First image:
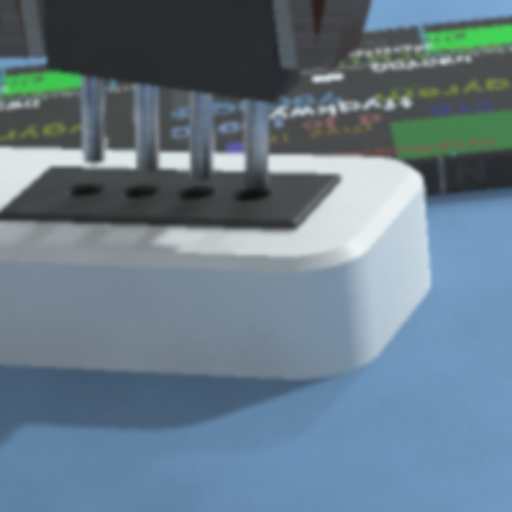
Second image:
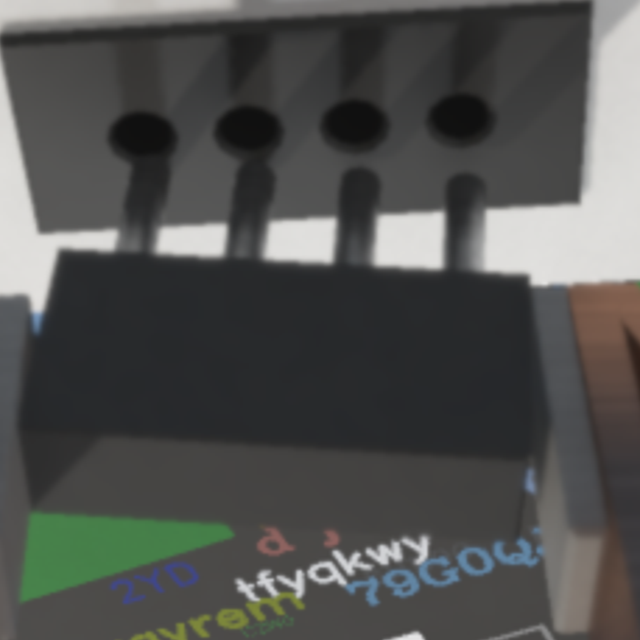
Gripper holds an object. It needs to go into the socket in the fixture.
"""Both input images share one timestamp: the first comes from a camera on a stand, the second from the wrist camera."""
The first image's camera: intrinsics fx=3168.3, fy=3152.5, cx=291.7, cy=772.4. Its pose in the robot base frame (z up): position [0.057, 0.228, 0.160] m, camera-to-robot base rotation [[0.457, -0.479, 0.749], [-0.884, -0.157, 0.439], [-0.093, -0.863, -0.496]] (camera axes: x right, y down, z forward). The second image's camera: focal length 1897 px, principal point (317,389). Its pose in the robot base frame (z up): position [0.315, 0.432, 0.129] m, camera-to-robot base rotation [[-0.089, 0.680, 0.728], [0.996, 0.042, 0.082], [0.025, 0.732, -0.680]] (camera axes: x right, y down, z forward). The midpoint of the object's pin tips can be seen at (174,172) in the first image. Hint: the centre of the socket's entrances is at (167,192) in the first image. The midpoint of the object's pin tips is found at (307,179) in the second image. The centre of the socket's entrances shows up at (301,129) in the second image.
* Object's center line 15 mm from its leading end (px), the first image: (173,64)
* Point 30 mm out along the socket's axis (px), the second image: (310,427)
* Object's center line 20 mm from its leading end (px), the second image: (285,372)
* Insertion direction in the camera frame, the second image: [-0.02, -0.73, 0.68]
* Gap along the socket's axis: 0.002 m
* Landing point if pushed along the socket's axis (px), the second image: (307,166)
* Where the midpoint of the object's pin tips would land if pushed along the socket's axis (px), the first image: (176,182)
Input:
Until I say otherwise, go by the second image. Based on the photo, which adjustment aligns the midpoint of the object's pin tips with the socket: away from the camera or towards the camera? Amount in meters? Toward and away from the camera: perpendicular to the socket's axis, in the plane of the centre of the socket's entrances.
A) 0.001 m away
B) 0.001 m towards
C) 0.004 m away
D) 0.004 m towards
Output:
D
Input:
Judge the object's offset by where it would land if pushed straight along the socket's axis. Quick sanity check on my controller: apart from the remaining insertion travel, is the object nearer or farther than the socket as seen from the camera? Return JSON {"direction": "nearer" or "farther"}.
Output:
{"direction": "farther"}
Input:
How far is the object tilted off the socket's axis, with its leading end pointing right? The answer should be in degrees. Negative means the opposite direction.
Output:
+6
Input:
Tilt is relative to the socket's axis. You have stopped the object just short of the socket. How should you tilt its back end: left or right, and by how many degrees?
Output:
Right, 6°
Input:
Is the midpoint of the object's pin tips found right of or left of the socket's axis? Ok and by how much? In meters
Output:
0.000 m
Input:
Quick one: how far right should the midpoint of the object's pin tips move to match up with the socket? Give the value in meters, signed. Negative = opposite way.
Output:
0.000
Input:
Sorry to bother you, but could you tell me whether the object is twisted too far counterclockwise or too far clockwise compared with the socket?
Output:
Clockwise
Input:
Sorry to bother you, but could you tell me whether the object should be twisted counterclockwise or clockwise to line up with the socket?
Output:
Counterclockwise
